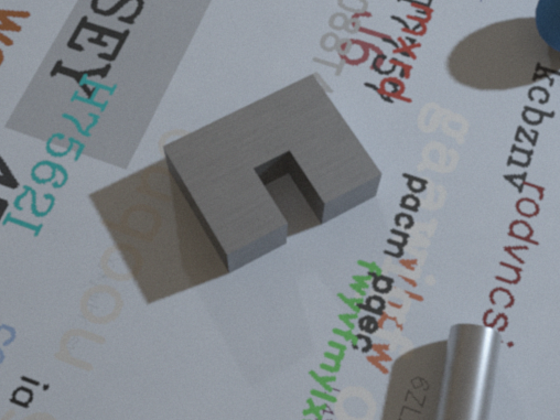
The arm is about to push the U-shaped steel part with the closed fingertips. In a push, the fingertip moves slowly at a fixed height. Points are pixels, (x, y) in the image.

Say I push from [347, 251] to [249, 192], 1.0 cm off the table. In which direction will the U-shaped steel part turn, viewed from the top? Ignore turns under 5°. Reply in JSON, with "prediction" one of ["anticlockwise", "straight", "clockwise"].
{"prediction": "clockwise"}
